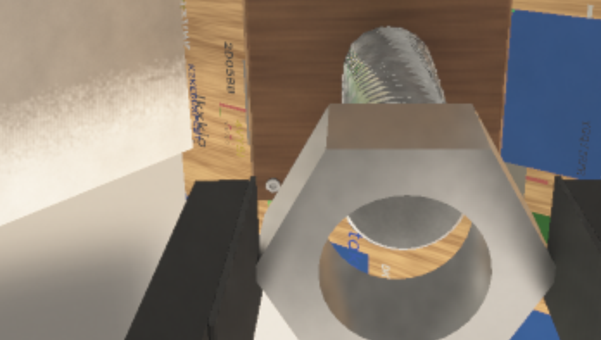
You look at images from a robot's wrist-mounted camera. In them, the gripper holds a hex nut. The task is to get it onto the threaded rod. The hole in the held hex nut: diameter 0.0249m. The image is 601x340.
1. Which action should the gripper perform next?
Move the hex nut 1.7 mm to the right. Then slide it straight on.
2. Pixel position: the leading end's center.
[397, 213]
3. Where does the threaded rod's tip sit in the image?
[405, 193]
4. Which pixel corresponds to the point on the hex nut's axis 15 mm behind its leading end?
[402, 256]
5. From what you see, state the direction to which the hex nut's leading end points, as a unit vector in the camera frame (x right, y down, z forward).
[0.03, -0.41, 0.91]
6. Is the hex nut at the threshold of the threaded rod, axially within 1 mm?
no
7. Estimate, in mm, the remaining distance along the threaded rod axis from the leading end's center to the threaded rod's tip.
8.1 mm
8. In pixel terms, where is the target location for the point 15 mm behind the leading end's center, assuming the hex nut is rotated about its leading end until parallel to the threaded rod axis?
[402, 256]
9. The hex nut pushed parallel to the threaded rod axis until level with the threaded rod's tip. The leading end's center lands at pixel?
[395, 194]
